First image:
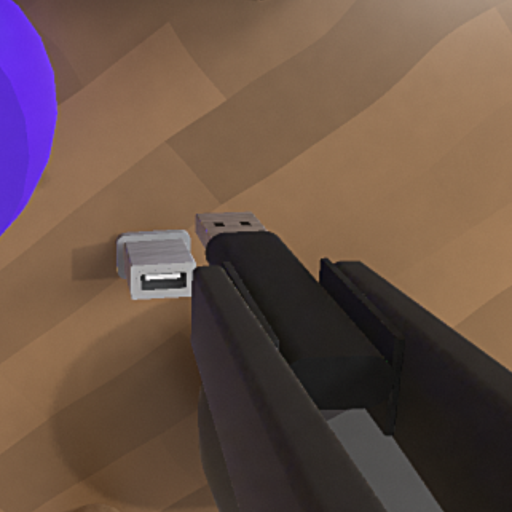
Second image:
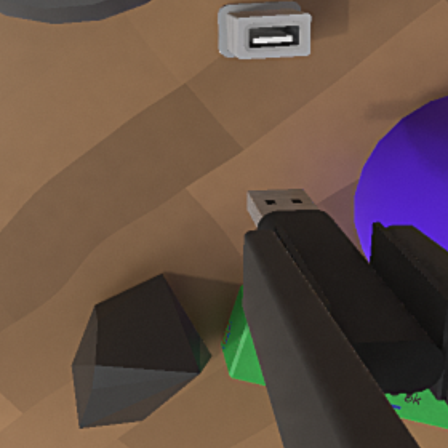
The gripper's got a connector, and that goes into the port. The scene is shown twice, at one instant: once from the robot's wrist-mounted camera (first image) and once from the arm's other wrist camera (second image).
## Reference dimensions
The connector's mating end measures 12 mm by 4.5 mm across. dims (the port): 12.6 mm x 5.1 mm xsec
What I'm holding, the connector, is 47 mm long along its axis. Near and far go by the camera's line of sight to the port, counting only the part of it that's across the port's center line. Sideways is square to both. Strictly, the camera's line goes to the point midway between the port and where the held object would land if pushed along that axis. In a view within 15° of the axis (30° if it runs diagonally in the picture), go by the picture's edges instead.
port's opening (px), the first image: [163, 281]
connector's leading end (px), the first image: [223, 221]
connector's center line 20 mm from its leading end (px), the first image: [258, 271]
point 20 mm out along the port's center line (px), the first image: [181, 329]
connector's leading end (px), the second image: [274, 198]
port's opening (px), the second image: [273, 36]
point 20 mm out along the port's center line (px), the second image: [301, 50]
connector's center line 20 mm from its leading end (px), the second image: [309, 251]
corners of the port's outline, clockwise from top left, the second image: [248, 28], [299, 25], [299, 45], [248, 48]
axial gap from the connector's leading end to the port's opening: 26.0 mm
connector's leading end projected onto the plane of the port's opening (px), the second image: [245, 154]
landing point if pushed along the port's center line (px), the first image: [190, 175]
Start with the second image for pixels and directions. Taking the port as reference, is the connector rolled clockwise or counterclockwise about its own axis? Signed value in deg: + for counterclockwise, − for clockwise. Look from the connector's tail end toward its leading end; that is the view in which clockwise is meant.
-1
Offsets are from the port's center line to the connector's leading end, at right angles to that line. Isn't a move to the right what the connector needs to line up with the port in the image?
Yes
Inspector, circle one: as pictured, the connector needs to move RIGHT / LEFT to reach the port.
Right
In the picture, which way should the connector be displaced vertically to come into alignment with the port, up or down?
Up
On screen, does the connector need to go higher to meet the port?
Yes
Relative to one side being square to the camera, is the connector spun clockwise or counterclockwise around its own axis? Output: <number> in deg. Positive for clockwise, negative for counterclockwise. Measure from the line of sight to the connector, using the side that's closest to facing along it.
+32
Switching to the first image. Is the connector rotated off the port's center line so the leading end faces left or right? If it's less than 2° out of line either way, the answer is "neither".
neither
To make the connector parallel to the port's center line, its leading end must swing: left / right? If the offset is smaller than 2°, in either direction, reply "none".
none
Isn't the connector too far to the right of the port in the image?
Yes
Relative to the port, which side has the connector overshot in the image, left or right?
Right
